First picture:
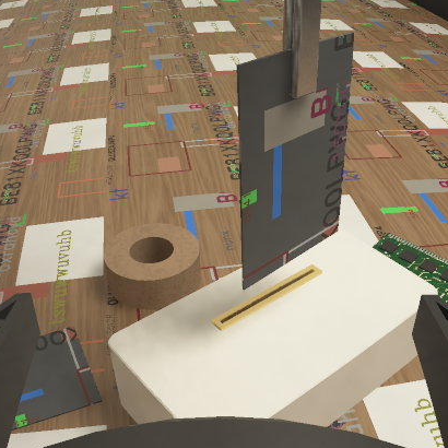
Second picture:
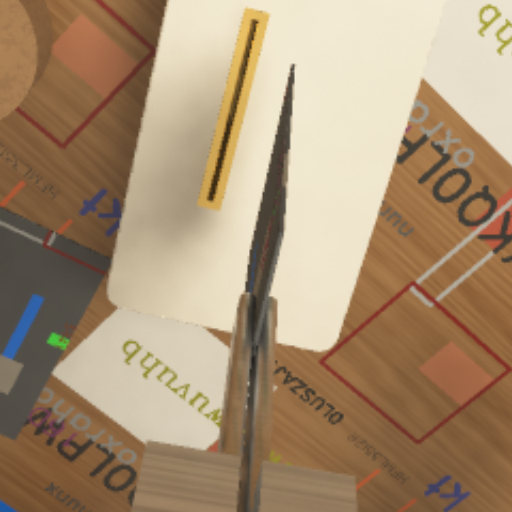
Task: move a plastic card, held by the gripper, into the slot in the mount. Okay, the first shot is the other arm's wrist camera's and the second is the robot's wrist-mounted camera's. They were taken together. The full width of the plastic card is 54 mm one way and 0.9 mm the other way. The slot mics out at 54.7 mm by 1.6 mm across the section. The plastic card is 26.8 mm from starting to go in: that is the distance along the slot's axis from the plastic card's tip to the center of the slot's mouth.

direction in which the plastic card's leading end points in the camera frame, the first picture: [0.03, 0.73, 0.68]

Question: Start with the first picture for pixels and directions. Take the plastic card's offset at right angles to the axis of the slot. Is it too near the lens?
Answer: Yes
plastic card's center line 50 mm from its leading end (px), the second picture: [261, 261]
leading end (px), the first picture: [293, 258]
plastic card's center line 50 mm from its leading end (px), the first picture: [298, 145]
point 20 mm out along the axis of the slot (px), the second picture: [226, 140]

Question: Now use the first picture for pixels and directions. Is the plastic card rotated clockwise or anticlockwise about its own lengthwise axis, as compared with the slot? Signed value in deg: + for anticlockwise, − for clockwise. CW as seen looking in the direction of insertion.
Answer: 2.4

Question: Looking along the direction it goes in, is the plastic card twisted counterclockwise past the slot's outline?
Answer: Yes.

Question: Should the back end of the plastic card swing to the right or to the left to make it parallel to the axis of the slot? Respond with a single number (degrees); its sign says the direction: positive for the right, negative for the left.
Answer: 1.7
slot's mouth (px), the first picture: [270, 294]
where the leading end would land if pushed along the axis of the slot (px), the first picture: [288, 309]

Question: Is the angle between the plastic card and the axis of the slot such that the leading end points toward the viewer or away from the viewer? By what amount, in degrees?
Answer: away, 1.4°
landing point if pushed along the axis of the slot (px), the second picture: [274, 125]
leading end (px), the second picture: [271, 162]
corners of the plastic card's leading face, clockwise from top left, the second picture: [290, 68], [293, 69], [253, 248], [250, 247]
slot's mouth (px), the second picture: [232, 113]
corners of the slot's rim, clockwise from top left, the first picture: [221, 319], [311, 269], [313, 271], [223, 322]
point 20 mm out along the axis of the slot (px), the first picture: [272, 257]
